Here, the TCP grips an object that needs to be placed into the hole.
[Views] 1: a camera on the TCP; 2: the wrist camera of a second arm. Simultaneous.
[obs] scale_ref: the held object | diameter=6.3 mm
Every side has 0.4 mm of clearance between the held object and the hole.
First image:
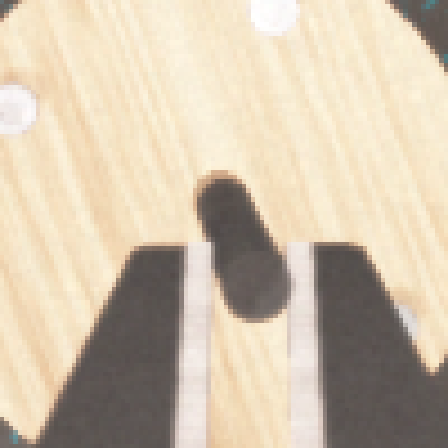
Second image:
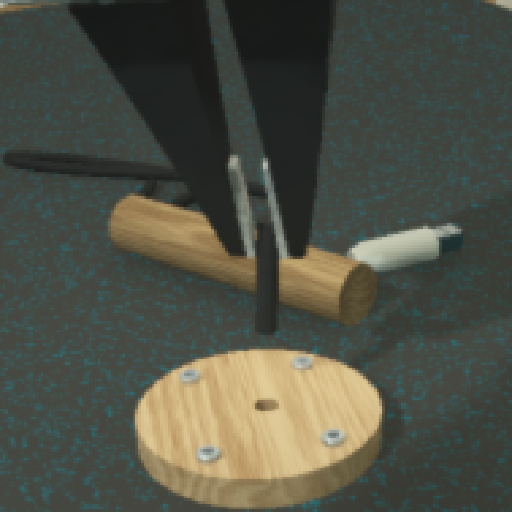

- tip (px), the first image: x=224, y=207
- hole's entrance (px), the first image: x=220, y=198
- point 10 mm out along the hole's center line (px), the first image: x=221, y=216
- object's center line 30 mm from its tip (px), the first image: x=253, y=278
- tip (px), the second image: x=266, y=329
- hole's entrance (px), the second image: x=266, y=405
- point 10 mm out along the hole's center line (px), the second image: x=265, y=374
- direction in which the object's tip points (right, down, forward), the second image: [-0.03, 0.89, 0.46]
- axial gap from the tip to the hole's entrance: 22 mm
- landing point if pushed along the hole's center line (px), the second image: x=269, y=398
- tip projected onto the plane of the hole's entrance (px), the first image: x=221, y=168

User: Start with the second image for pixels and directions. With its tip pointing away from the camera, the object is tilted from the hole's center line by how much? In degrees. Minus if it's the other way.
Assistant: 0.3

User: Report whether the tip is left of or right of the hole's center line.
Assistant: right

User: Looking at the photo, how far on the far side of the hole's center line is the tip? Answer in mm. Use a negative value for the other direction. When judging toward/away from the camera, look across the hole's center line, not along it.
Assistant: 4

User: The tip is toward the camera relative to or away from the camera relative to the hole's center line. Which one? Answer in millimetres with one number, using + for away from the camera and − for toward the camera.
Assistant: 4

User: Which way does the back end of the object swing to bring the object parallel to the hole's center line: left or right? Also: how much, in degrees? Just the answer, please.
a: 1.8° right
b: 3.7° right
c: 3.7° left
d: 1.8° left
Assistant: c

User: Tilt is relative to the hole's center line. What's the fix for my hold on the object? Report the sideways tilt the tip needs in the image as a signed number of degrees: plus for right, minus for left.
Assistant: 3.7°
